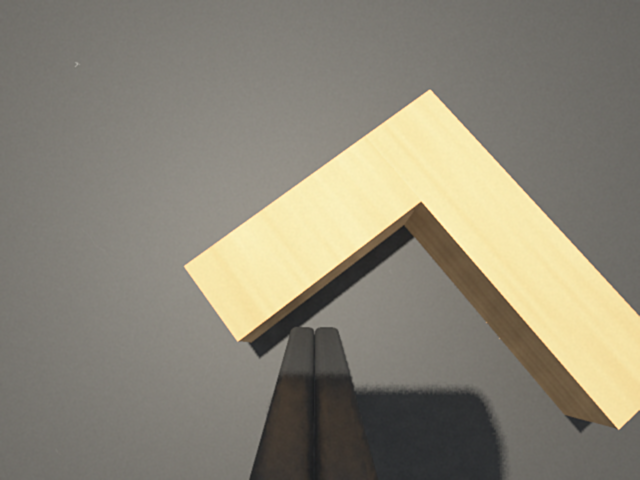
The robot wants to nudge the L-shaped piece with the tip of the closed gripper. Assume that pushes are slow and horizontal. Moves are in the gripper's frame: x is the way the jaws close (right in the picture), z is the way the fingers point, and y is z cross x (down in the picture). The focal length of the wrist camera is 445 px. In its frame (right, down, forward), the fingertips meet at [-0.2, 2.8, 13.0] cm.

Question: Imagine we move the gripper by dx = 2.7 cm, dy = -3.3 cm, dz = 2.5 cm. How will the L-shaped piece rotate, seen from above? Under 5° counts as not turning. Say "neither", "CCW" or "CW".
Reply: CW
